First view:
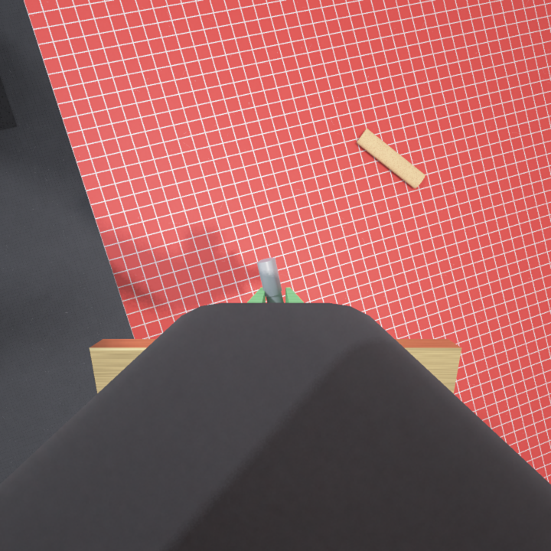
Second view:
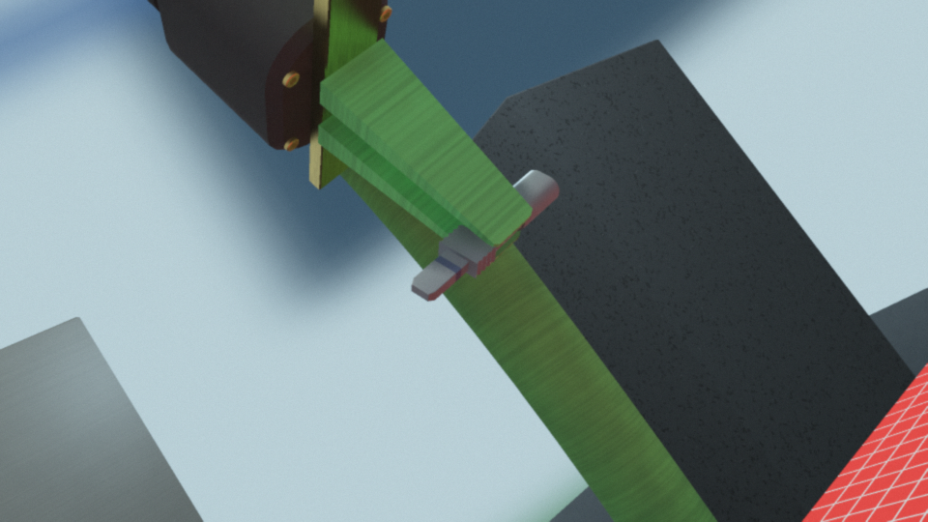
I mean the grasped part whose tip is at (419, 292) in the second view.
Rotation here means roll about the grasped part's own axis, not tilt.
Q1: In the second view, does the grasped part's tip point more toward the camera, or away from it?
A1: Toward

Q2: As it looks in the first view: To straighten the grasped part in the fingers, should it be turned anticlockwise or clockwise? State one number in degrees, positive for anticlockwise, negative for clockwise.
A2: 17.9

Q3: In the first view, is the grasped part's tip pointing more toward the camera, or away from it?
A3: Away

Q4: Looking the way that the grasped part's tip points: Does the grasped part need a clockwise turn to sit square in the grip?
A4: No
